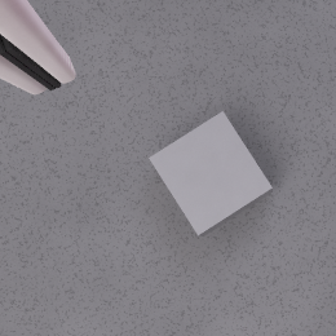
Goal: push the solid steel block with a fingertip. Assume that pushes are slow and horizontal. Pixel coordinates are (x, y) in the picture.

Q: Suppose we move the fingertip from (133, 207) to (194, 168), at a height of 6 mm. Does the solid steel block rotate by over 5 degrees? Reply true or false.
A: true

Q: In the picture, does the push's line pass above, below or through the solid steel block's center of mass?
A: Above it

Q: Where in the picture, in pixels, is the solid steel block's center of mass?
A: (212, 175)

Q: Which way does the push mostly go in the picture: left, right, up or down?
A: right
